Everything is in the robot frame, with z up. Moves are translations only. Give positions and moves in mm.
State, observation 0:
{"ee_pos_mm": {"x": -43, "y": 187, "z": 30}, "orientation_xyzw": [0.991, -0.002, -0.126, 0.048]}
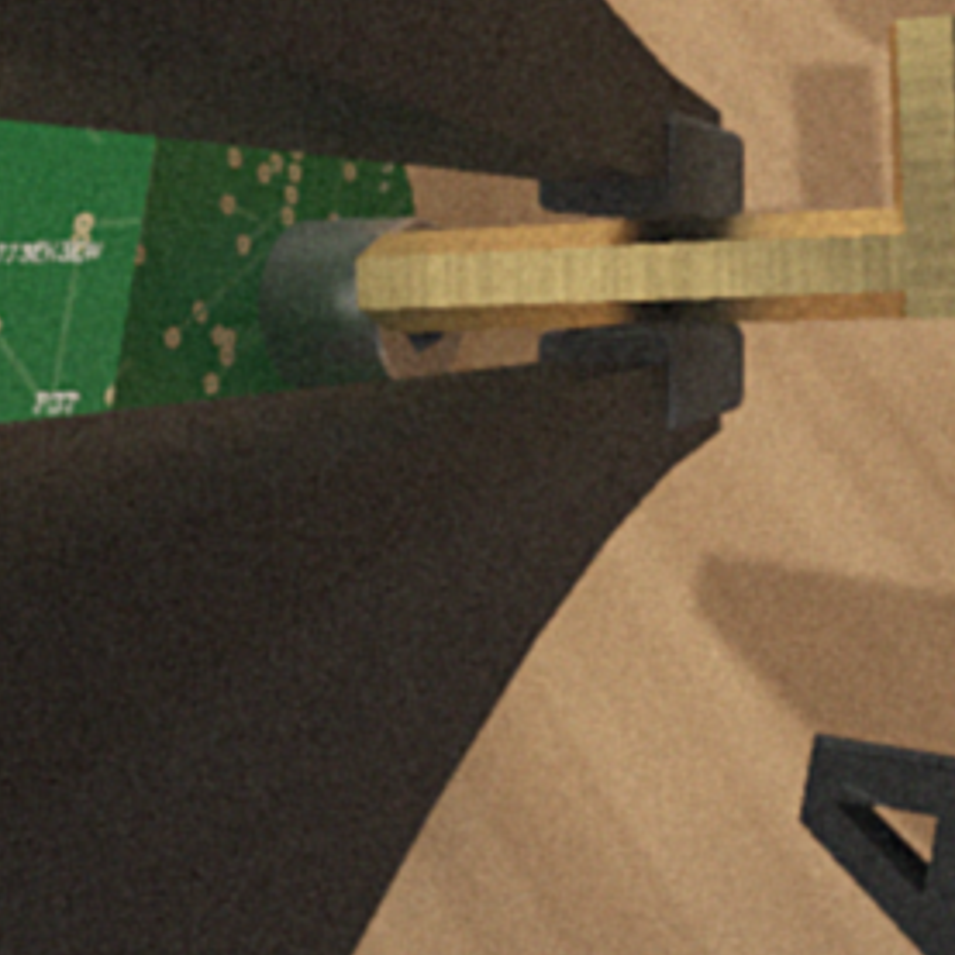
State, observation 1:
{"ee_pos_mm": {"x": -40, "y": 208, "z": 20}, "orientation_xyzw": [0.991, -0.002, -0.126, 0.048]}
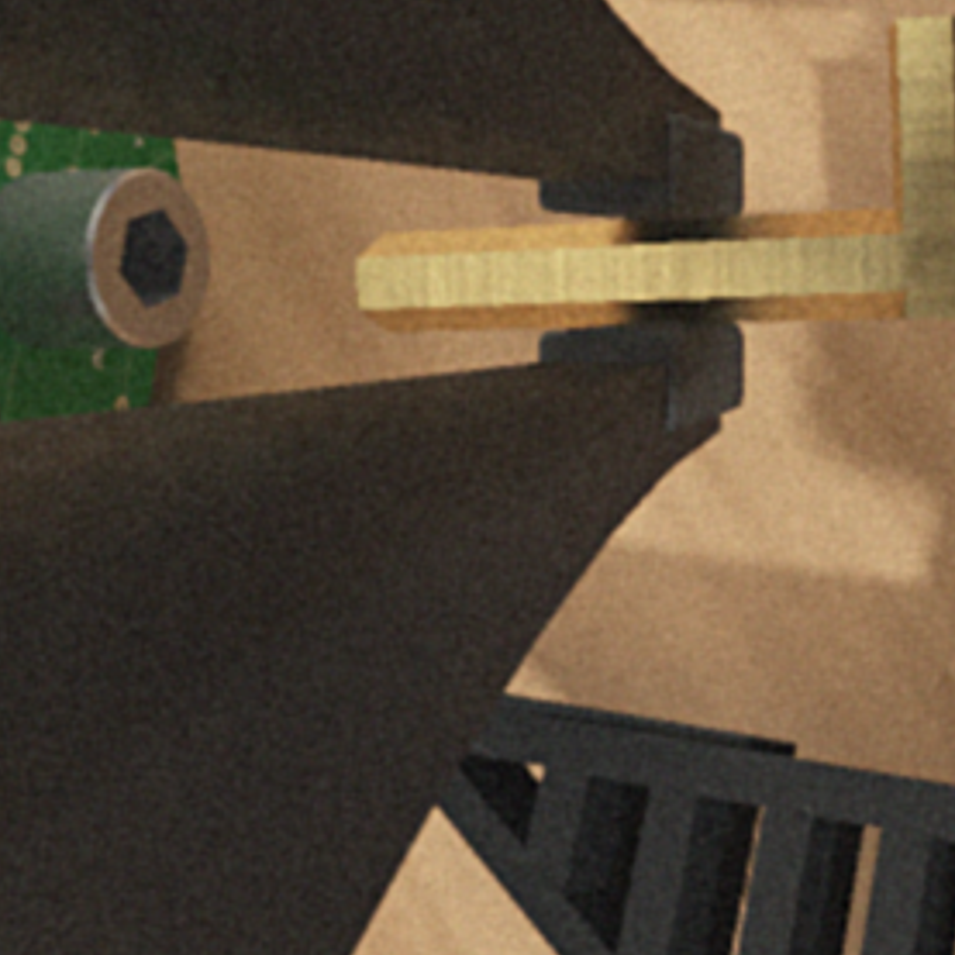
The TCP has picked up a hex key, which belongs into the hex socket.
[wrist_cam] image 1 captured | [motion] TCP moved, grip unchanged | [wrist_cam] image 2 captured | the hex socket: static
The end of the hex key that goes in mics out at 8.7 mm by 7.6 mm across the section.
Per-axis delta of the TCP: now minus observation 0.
{"x": 3, "y": 21, "z": -10}
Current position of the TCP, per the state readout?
{"x": -40, "y": 208, "z": 20}
